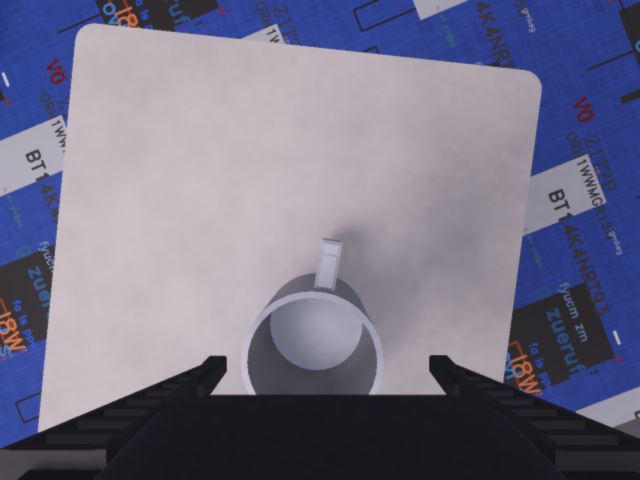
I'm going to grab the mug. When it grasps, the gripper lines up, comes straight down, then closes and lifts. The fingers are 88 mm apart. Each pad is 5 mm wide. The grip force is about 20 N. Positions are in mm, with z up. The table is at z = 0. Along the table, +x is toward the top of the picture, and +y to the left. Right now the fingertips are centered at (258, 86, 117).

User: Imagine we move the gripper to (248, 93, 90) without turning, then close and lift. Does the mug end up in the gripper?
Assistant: No
